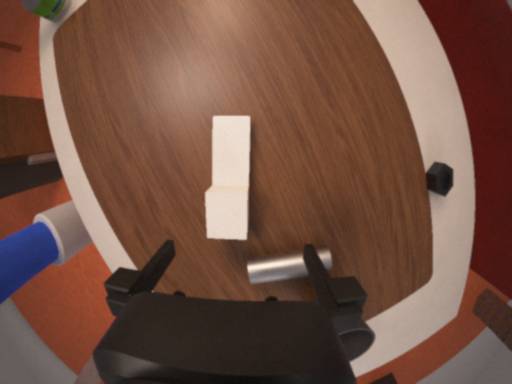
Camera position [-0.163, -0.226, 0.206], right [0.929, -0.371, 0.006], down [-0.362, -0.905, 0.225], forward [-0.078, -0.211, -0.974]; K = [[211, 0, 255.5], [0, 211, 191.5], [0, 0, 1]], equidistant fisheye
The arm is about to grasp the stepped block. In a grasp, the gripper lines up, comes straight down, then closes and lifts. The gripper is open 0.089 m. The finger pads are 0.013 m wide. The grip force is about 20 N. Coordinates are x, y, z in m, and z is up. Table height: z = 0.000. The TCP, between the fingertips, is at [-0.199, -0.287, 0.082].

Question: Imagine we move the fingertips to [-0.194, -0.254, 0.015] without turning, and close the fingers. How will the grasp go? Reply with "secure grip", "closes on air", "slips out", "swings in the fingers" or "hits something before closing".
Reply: secure grip

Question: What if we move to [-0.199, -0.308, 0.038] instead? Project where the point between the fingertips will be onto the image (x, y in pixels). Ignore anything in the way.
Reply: [250, 246]

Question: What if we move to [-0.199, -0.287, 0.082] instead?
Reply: [237, 251]
